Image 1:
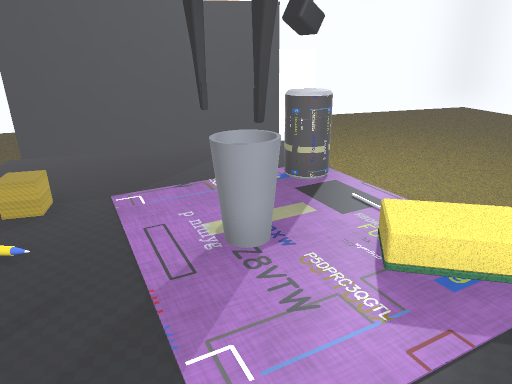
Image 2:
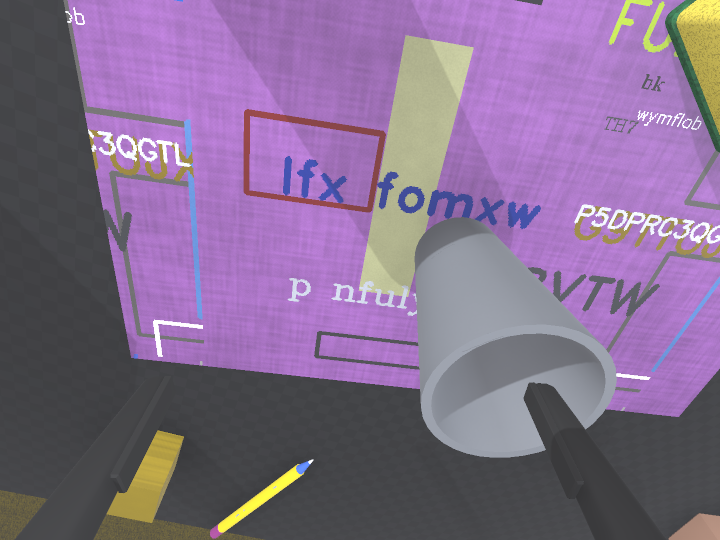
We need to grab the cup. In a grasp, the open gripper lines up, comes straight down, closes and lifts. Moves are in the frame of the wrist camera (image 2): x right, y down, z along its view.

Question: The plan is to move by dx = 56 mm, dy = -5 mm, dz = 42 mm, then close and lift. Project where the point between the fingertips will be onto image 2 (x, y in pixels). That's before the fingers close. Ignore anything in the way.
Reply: (495, 342)

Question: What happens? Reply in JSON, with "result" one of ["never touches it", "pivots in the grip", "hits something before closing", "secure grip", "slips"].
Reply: {"result": "secure grip"}

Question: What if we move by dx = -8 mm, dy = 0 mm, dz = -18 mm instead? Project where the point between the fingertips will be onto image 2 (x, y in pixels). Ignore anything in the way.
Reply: (319, 408)

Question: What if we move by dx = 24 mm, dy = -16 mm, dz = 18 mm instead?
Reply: (422, 323)
